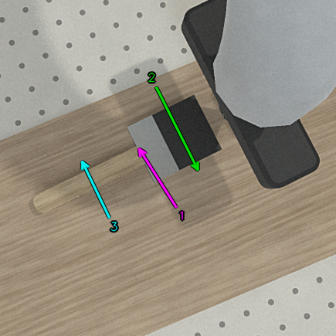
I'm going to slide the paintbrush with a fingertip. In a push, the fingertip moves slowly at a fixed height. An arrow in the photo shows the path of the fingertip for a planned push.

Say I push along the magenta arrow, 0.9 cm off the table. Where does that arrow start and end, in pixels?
From [175, 206] to [139, 149]

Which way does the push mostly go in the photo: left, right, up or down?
up

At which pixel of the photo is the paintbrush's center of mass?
[143, 153]

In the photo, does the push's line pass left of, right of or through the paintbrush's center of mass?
Through it

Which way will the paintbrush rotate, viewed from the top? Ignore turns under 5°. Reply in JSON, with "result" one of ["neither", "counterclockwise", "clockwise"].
{"result": "neither"}
